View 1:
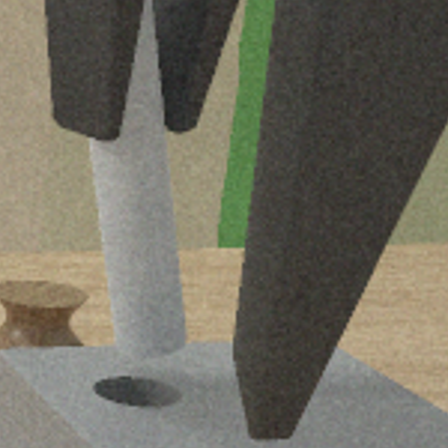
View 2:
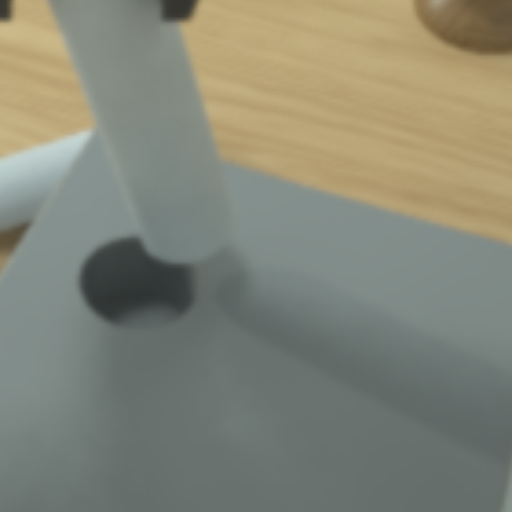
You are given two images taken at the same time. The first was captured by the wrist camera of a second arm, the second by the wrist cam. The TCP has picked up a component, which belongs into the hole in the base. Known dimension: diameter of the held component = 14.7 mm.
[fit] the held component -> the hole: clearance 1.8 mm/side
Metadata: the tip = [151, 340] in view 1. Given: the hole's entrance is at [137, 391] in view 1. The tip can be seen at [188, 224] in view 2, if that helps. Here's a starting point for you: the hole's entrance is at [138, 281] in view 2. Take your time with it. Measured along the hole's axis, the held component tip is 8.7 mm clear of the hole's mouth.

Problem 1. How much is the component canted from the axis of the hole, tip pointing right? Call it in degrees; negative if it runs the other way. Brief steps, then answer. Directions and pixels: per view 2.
Tip at [188, 224]
30 mm back along its center line: [138, 81]
If it were straight, that would be at [206, 74]
The difference has a component of 66.9 px left
At about 7.58 px/mm, that's 66.9 / 7.58 = 8.8 mm
Its tail end leans asin(8.8 / 30) = 17° that way, so its tip points right
Final answer: 17
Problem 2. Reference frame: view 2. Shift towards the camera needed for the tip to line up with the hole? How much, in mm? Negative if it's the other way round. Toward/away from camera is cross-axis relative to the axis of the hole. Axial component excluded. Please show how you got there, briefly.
View 2: tip at [188, 224], hole at [138, 281]
View 1: tip at [151, 340], hole at [137, 391]
Let g be the gap along the axis, d the offset away from view 2's camera, and s the offset to the right in view 2
s ≈ 6.6 mm
In view 2 it looks 9.1 mm out along the axis: 0.62 g + 0.78 d - 0.02 s = 9.1
In view 1 it looks 10.9 mm out along the axis: 0.95 g + 0.24 d + 0.22 s = 10.9
Solving: g = 8.7 mm, d = 4.9 mm
Final answer: 4.9
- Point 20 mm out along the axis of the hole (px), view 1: [147, 297]
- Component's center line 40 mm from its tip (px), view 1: [130, 162]
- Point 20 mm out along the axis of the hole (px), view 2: [146, 193]
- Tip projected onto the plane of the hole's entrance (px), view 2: [184, 261]
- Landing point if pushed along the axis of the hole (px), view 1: [146, 380]
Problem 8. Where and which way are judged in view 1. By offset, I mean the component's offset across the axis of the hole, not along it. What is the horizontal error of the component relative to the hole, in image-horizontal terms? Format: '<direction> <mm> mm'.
right 1.6 mm
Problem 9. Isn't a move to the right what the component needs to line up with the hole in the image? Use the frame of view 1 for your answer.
No
